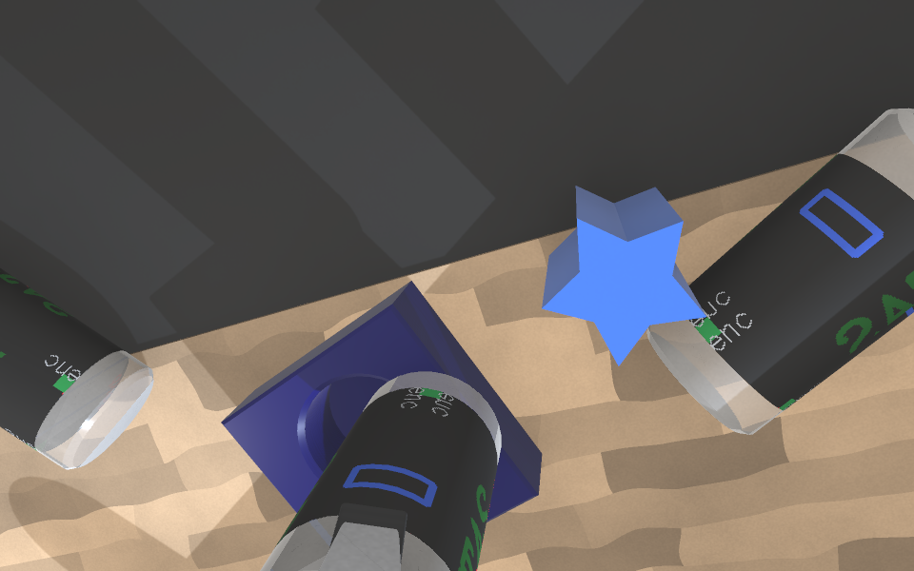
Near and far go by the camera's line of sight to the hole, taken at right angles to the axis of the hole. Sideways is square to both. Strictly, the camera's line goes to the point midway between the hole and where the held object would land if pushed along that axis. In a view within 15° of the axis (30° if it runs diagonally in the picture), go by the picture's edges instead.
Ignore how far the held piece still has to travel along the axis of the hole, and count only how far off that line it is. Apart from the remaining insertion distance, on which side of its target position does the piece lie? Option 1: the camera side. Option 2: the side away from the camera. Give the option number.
1

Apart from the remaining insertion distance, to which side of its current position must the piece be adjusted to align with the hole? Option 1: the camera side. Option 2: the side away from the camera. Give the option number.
2

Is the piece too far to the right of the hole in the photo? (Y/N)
Y

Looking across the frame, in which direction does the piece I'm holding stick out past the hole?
To the right.

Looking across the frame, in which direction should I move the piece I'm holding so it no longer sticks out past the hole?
To the left.
